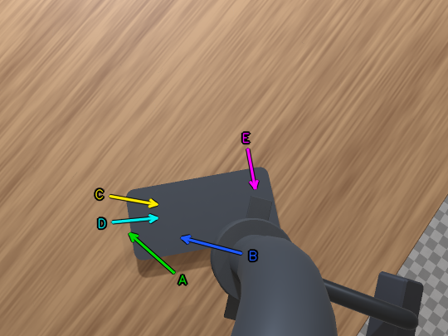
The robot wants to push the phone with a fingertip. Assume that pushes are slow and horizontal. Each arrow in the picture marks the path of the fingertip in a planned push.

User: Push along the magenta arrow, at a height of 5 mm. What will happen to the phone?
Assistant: It slides, and turns clockwise by about 15° (seen from above).
